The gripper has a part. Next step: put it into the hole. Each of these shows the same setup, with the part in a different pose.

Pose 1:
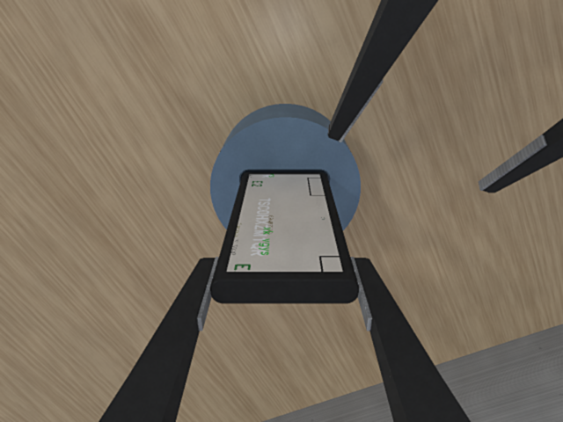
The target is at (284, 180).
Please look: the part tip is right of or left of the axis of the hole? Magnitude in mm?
0.0 mm

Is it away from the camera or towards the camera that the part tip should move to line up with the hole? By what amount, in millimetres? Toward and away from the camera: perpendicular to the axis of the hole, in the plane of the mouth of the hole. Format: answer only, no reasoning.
0.0 mm

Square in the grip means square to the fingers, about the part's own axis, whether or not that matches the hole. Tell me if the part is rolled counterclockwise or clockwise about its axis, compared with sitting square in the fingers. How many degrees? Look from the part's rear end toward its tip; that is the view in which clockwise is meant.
0.0°
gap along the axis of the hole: 0.1 mm

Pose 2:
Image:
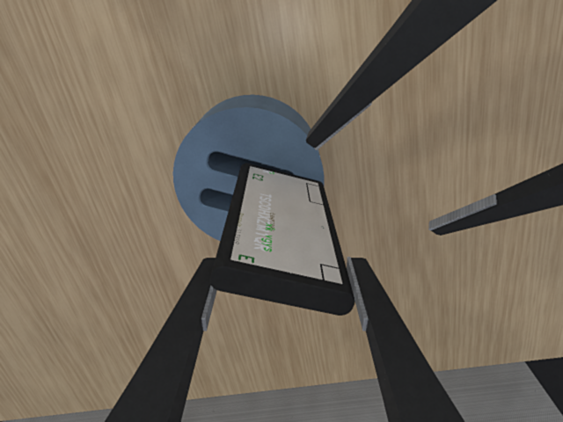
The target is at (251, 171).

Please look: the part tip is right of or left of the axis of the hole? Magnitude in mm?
right, 19.3 mm

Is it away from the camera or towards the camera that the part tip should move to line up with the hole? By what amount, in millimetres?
towards, 2.2 mm

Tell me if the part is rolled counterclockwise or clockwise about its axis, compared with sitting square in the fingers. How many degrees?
clockwise, 15.3°
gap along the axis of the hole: 1.9 mm

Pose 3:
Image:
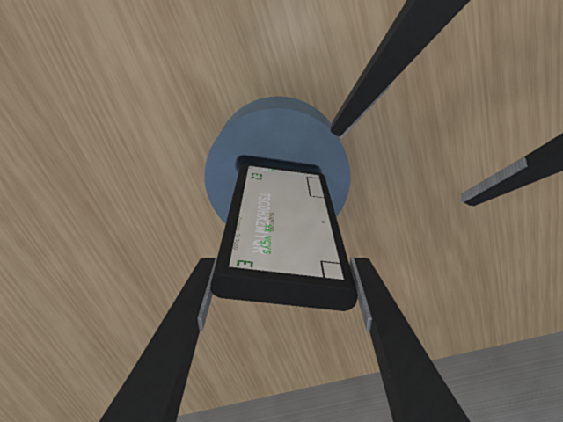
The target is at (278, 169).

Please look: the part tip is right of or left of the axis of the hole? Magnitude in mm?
right, 2.5 mm

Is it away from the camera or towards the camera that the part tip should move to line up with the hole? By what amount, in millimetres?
towards, 0.3 mm

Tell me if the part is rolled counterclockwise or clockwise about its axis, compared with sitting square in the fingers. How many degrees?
clockwise, 8.6°
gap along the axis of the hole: 9.8 mm

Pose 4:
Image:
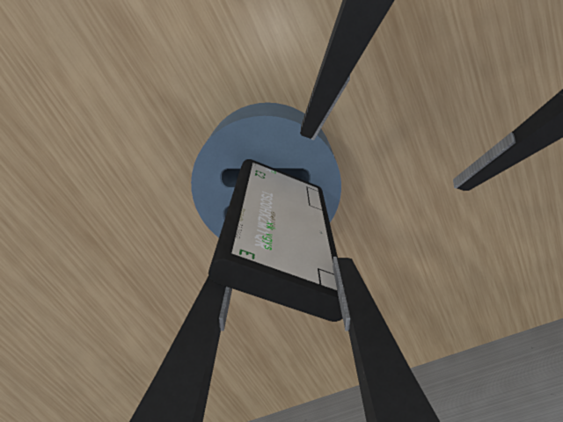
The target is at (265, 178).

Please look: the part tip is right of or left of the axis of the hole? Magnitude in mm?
right, 10.5 mm

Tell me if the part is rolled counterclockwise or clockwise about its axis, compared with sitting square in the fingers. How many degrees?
clockwise, 23.0°
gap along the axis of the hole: 1.3 mm

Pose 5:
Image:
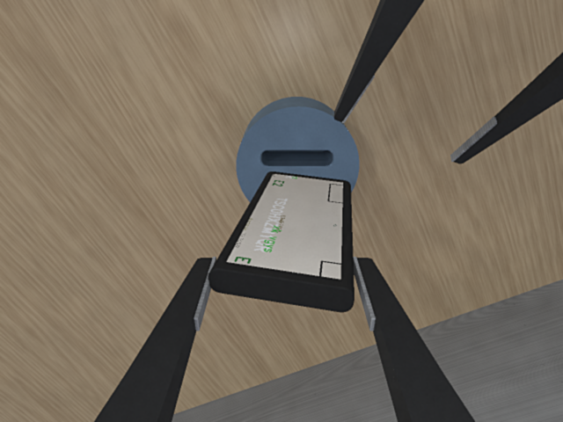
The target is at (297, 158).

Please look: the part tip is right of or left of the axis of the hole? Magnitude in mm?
right, 5.0 mm

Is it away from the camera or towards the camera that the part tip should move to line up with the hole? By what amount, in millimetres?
away, 1.8 mm

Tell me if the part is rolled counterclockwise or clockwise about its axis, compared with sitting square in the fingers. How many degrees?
clockwise, 4.5°
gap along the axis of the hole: 56.5 mm
